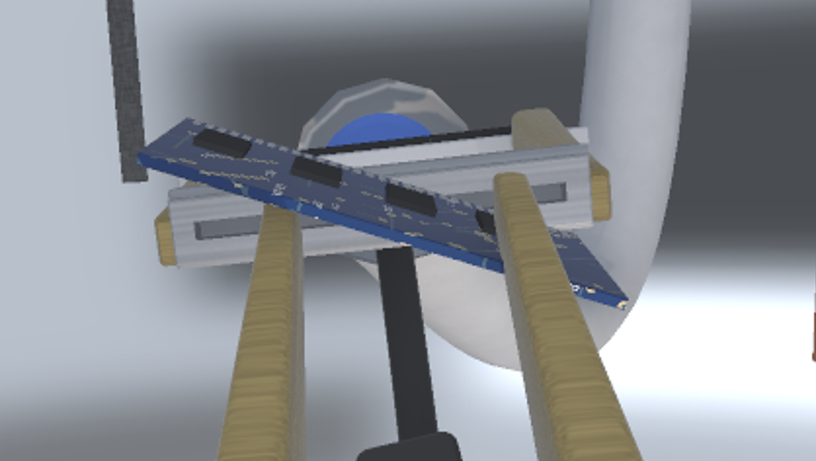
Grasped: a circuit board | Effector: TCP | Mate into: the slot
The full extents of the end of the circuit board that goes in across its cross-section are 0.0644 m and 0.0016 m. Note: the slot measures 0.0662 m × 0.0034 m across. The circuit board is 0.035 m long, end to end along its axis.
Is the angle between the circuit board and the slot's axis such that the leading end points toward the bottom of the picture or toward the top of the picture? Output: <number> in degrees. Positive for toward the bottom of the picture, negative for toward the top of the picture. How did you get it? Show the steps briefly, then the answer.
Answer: Leading end at [381, 181]
30 mm back along its center line: [383, 223]
If it were straight, that would be at [380, 192]
The difference has a component of 31.4 px toward the bottom of the picture
At about 7.72 px/mm, that's 31.4 / 7.72 = 4.1 mm
Its back end leans asin(4.1 / 30) = 8° that way, so its leading end points toward the top of the picture
Answer: -8
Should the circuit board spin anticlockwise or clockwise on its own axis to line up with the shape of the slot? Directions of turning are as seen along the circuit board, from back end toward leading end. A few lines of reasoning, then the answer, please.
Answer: Across its leading end, its midline runs from [193, 124] to [567, 237]
Matched to the slot, that would run from [189, 202] to [580, 159]
So it's rolled about 23° clockwise
Answer: Anticlockwise
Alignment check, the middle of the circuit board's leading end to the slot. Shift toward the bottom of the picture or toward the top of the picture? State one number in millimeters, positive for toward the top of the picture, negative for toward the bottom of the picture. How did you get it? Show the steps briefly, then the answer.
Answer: Leading end at [381, 181], slot at [377, 211]
Gap along the axis ≈ 18.2 mm
Pushed straight in, it lands at [382, 176]
Its miss has a component of 35.7 px toward the top of the picture
Scale that way ≈ 5.68 px/mm
Offset = 35.7 / 5.68 = 6.3 mm
Answer: -6.3
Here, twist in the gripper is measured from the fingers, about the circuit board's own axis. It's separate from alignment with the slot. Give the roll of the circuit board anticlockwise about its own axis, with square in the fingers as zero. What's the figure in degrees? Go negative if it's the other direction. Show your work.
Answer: Across its leading end, its midline runs from [193, 124] to [567, 237]
Square in the fingers, that would run from [189, 202] to [580, 159]
So it's rolled about 23° clockwise
Answer: -23
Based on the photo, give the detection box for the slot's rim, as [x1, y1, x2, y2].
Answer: [193, 182, 567, 240]
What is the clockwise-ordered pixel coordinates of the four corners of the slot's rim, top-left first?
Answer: [193, 222], [565, 182], [567, 201], [195, 240]
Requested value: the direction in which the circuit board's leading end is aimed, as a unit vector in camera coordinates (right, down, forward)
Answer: [0.06, -0.30, 0.95]
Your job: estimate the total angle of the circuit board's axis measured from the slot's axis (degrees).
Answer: 8 degrees
